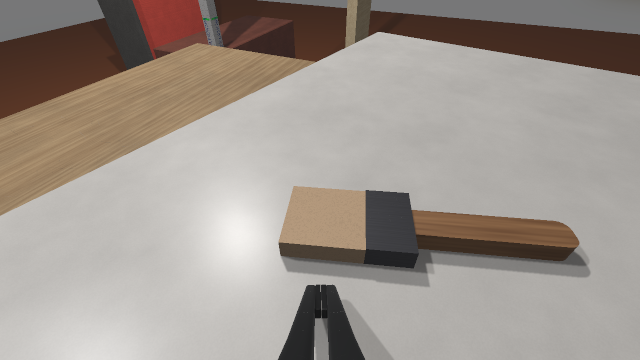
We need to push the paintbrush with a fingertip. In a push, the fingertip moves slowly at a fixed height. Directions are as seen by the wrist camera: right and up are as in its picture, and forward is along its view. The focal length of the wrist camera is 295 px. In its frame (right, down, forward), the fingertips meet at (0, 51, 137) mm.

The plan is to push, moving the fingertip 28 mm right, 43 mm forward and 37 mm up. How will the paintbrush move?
It slides, and turns clockwise by about 20° (seen from above).

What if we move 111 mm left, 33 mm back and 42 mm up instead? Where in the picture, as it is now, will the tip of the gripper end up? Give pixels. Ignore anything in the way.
(8, 204)
